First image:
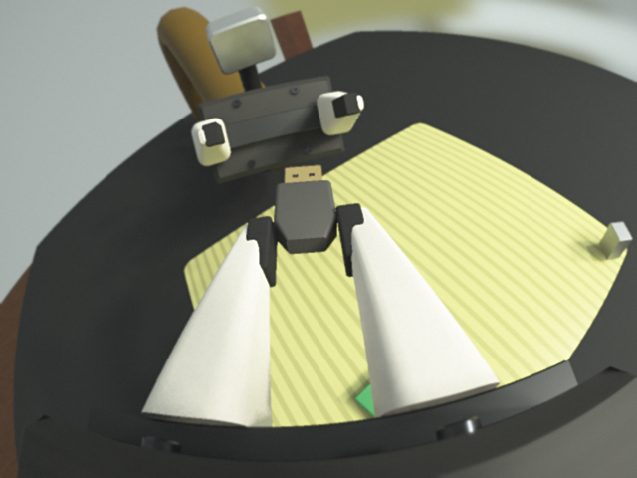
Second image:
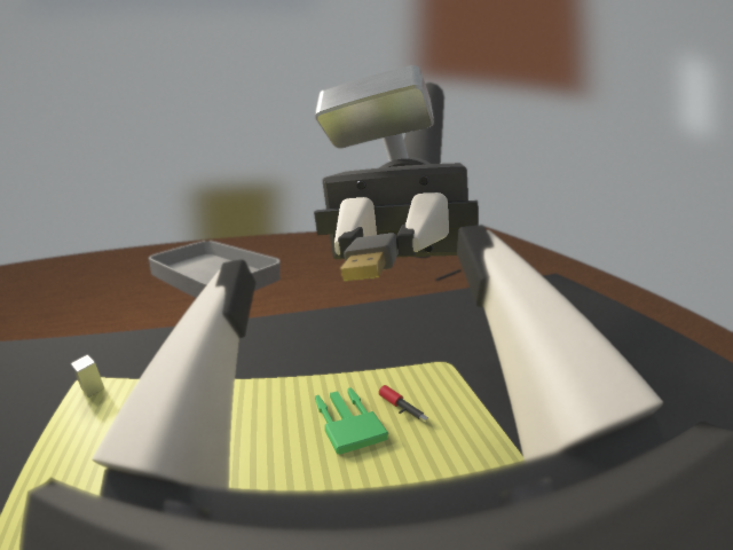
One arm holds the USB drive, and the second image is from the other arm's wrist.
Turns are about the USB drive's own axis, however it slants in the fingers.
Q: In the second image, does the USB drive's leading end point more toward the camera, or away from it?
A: toward
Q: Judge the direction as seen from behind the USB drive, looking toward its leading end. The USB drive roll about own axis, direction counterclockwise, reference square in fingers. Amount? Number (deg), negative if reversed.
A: -5.0
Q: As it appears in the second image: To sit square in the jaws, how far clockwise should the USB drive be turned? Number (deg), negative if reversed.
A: 5.0
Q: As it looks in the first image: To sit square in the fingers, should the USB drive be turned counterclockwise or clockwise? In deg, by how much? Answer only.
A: counterclockwise, 5.0°
